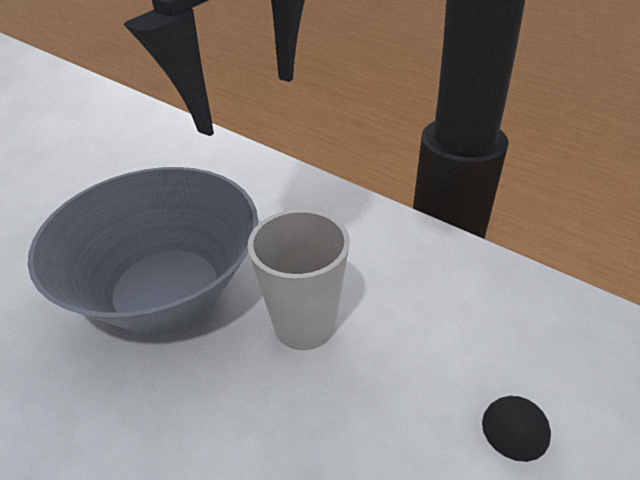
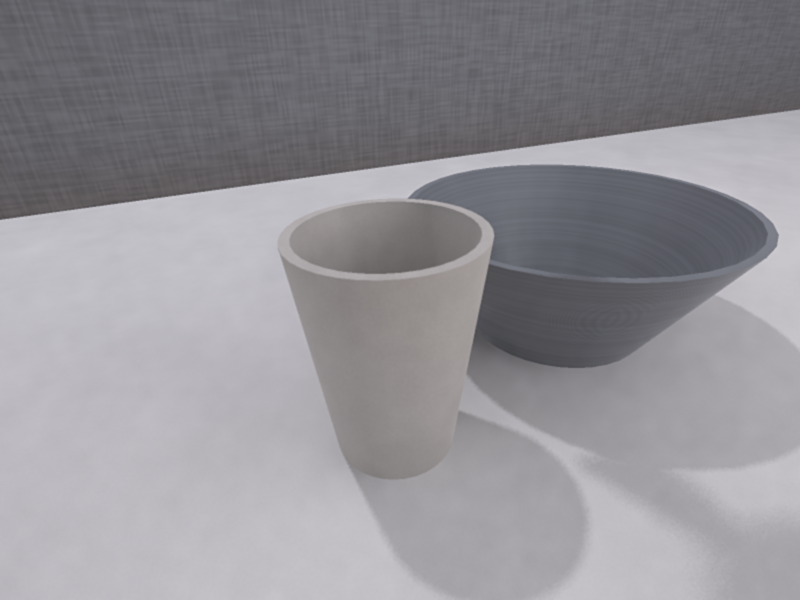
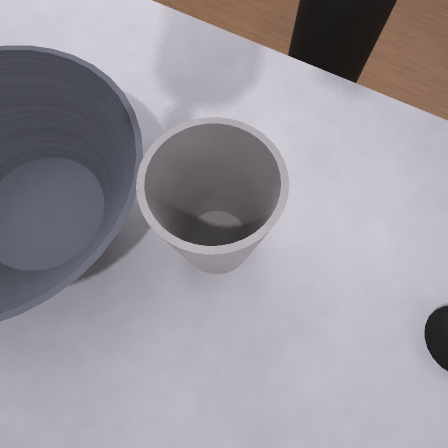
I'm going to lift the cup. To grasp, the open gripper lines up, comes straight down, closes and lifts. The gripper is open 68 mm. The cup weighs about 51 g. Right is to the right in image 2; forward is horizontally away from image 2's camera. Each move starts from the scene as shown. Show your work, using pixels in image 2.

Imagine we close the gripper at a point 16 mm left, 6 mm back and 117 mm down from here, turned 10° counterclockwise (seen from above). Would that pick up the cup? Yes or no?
Open fingertips: (360, 266) and (489, 337)
Their height above the table: 58 mm
Way in: clear.
The fingers overlap it by 28 mm from their tips.
Width at the pads: 62 mm
Once gripped, the pads press on it about 20° from head-on.
Weight: about 51 g
Center of mass: (391, 348), 12 mm horizontally from the middle of where it's gripped
The pads can hold that.
Answer: Yes

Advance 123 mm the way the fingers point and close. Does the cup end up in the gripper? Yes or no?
Open fingertips: (411, 268) and (522, 348)
Their height above the table: 52 mm
Way in: clear.
The fingers overlap it by 34 mm from their tips.
They meet a corner or a slope.
That's too steep for friction to hold.
Answer: No

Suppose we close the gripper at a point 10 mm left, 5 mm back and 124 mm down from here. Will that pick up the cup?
Open fingertips: (388, 276) and (493, 361)
Their height above the table: 51 mm
Way in: clear.
The fingers overlap it by 35 mm from their tips.
Width at the pads: 58 mm
Once gripped, the pads press on it about 20° from head-on.
Weight: about 51 g
Center of mass: (391, 348), 17 mm horizontally from the middle of where it's gripped
The pads can hold that.
Answer: Yes
